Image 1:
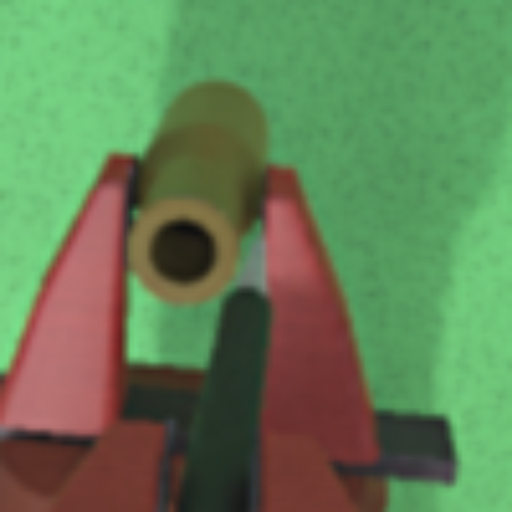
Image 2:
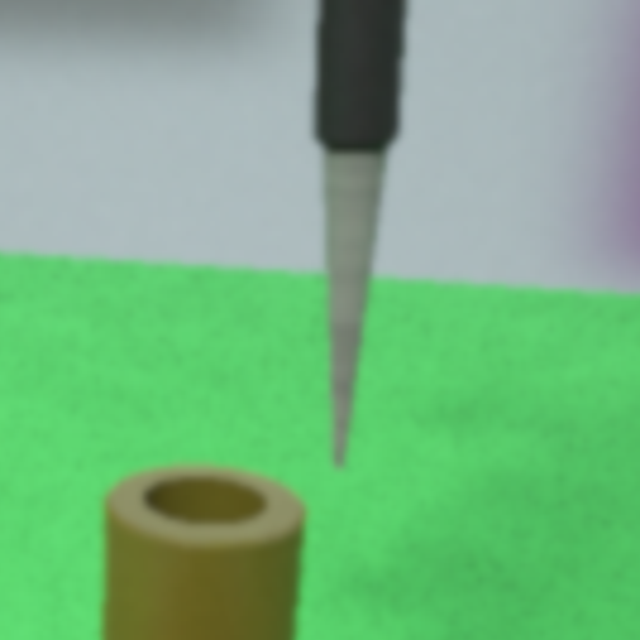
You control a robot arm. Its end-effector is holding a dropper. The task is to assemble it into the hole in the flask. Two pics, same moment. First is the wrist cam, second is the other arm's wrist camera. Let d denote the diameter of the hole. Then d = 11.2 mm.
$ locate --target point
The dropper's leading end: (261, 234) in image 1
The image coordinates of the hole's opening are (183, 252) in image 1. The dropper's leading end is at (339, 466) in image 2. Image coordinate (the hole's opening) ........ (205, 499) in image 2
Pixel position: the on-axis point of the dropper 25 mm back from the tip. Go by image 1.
(249, 297)
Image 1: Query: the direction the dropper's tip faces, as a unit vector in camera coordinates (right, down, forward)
[0.15, -0.23, 0.96]
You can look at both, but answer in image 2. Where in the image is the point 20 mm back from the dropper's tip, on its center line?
(349, 252)
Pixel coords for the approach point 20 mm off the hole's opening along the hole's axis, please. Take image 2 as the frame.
(216, 276)
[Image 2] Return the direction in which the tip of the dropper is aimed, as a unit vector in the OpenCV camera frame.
[0.02, 0.93, 0.36]
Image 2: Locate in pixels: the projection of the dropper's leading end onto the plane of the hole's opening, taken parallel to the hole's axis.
(337, 487)
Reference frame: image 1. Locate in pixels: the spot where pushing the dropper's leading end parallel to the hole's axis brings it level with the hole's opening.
(261, 230)
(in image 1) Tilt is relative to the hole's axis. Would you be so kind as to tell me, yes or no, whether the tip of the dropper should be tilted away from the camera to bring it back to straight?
Yes
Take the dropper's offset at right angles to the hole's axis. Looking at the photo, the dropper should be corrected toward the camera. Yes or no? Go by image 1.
No
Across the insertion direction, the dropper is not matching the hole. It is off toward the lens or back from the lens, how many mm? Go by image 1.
Toward the lens, 5.6 mm.
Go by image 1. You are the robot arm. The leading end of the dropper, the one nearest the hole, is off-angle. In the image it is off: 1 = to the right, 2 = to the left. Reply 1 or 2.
1
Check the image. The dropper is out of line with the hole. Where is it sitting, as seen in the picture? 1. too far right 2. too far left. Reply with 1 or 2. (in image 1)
1
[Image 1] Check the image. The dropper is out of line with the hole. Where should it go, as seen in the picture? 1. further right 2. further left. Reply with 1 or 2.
2
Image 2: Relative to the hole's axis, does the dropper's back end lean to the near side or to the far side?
Near side
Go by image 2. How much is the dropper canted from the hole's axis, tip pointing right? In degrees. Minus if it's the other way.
2
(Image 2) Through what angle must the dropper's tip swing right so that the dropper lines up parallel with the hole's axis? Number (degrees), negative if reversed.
-2
